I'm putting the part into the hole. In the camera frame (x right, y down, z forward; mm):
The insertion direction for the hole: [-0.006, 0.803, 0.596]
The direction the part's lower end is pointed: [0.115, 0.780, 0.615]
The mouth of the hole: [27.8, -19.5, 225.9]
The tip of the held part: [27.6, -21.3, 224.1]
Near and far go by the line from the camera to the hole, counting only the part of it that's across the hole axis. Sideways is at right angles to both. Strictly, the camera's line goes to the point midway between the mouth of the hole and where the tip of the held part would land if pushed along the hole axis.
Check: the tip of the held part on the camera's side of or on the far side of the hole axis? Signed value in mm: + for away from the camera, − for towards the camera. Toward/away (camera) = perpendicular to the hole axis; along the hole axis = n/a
-0.4

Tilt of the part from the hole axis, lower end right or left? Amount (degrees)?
7° right

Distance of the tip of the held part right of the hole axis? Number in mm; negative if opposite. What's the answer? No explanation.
-0.2

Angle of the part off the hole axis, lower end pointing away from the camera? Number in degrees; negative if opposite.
3
